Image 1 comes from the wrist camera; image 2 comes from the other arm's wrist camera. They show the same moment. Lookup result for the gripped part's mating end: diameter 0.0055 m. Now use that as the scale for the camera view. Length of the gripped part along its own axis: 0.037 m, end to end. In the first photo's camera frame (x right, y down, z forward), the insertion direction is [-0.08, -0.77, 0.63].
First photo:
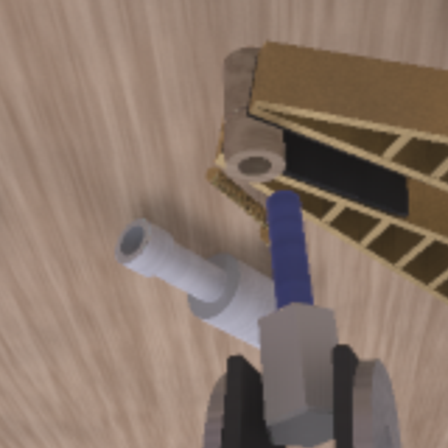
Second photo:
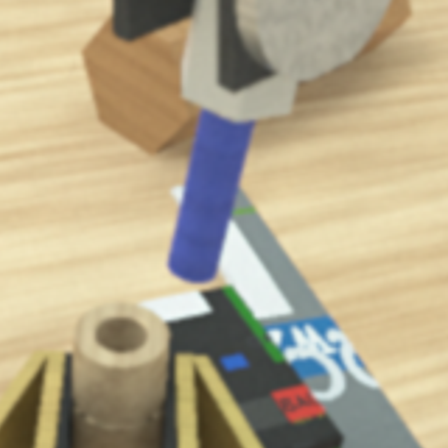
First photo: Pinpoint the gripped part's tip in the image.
(283, 201)
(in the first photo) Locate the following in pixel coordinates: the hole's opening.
(255, 166)
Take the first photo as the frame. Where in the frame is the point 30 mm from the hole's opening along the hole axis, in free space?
(262, 333)
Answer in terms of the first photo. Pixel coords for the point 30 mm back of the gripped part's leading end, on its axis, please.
(303, 378)
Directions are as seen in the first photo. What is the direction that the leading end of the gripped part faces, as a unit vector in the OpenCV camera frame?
[-0.11, -0.68, 0.72]
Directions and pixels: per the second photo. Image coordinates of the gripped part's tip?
(192, 267)
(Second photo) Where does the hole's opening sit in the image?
(121, 333)
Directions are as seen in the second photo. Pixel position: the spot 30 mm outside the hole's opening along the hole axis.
(130, 105)
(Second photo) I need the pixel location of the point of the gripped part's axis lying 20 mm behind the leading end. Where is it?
(230, 107)
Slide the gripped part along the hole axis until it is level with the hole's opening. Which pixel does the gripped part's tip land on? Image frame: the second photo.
(186, 343)
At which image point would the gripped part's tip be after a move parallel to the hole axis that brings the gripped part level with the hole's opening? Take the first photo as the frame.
(279, 146)
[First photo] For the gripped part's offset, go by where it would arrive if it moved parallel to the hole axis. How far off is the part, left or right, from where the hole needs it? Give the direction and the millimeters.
4 mm right
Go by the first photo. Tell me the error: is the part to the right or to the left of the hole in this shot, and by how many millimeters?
To the right, 4 millimeters
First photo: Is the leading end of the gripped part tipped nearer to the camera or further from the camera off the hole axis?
further
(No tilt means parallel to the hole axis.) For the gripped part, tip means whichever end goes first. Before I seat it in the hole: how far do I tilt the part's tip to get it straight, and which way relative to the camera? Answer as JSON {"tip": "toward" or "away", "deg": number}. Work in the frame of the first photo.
{"tip": "toward", "deg": 7}
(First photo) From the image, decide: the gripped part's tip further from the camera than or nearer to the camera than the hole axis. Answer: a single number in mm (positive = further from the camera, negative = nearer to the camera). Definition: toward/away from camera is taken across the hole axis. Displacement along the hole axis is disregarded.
-6
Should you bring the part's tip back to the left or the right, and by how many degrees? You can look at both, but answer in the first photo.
The right, 2°
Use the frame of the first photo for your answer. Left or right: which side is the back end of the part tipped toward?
Right
